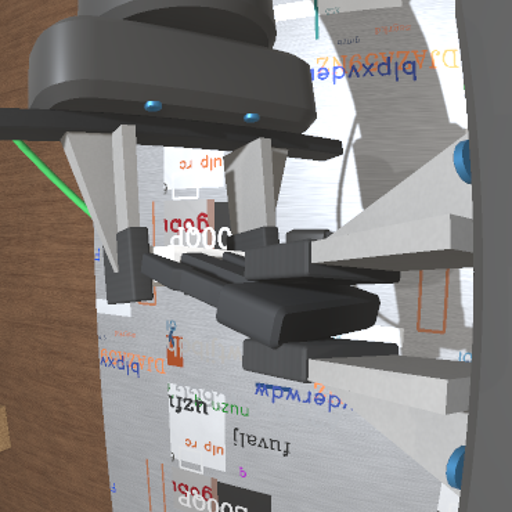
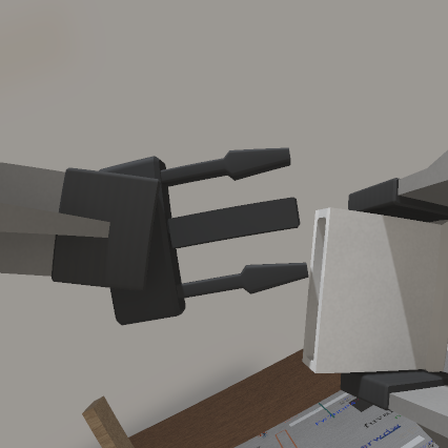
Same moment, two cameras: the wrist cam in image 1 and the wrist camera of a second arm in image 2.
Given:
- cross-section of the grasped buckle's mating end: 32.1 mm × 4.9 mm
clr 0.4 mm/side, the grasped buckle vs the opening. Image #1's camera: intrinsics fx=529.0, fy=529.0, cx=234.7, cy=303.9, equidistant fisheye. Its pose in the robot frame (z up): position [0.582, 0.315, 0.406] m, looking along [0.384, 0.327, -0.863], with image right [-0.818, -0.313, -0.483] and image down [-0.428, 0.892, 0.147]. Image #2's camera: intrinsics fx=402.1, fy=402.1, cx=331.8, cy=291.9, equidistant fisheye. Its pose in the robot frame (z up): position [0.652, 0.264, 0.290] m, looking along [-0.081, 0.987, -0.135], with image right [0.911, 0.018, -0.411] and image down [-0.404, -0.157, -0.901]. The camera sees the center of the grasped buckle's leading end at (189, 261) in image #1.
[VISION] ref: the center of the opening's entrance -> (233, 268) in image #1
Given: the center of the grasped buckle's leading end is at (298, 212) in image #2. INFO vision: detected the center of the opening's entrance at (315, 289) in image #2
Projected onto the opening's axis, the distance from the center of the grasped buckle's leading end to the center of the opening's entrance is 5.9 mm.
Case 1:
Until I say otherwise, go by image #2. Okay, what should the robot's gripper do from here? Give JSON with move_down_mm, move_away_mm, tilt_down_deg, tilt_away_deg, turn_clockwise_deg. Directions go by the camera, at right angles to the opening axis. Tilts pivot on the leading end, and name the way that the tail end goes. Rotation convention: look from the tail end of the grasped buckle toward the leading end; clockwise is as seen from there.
{"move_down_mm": 16.9, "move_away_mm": 0.6, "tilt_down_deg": -14, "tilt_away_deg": -14, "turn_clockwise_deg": 3}
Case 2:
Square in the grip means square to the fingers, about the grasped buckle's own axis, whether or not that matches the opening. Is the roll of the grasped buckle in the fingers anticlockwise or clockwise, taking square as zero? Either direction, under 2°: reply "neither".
Anticlockwise
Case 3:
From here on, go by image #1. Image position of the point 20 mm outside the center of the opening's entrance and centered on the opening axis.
(277, 269)
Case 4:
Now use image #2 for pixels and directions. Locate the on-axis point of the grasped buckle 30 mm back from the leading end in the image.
(166, 235)
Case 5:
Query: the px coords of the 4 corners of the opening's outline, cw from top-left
(317, 218), (326, 216), (313, 362), (305, 356)
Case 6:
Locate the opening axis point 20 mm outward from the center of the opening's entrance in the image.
(227, 284)
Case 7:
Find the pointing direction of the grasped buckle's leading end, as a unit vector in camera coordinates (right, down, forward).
[0.98, -0.16, 0.11]
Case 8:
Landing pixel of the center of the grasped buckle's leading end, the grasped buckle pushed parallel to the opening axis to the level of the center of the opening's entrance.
(323, 215)
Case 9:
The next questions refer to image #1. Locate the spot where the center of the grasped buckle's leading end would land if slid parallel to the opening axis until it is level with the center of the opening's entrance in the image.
(178, 262)
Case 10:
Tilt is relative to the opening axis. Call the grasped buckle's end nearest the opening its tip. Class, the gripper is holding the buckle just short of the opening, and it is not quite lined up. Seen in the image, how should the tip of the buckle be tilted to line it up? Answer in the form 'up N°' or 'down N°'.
down 15°
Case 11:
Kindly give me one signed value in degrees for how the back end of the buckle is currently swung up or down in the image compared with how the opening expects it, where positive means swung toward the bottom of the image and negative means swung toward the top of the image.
+15°
